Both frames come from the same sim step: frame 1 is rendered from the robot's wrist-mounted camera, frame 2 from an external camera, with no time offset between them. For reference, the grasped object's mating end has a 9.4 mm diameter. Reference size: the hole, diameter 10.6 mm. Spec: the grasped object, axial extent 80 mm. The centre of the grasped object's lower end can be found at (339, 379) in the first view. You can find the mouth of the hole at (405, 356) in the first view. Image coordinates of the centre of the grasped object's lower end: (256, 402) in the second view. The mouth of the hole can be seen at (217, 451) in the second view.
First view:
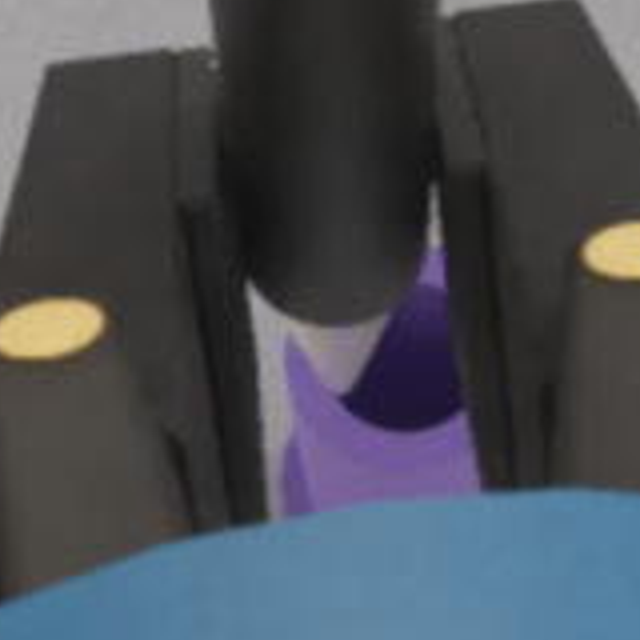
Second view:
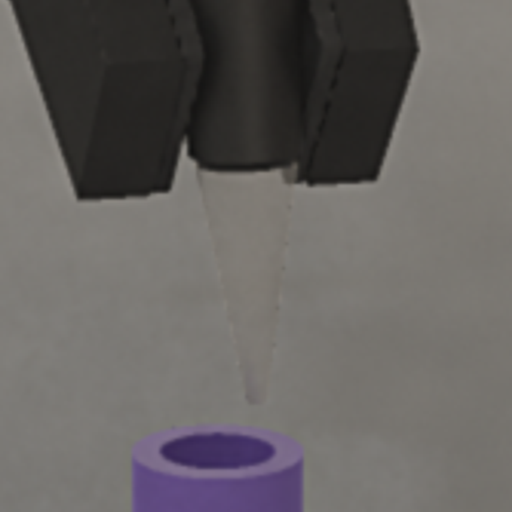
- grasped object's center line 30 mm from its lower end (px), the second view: (242, 81)
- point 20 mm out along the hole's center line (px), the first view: (393, 228)

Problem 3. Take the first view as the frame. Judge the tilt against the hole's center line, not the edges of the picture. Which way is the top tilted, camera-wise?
Toward the camera.

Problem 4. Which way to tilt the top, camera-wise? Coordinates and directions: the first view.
Away from the camera.
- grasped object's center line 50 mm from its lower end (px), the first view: (326, 24)
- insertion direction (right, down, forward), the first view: [0.02, 0.42, 0.91]

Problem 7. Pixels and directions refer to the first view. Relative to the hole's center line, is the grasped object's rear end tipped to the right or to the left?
right
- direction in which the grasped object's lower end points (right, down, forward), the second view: [0.04, 0.97, 0.23]
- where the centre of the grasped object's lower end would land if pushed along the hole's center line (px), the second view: (256, 439)

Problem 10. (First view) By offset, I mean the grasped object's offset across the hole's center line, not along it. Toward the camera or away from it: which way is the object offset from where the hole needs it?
Toward

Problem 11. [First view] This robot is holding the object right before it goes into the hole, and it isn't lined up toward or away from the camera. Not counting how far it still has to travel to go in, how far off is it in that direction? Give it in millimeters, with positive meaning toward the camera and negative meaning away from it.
+2.4 mm
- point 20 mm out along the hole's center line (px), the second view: (218, 239)
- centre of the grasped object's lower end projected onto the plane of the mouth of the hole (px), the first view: (342, 399)

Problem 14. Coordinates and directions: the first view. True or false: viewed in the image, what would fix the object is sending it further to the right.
True
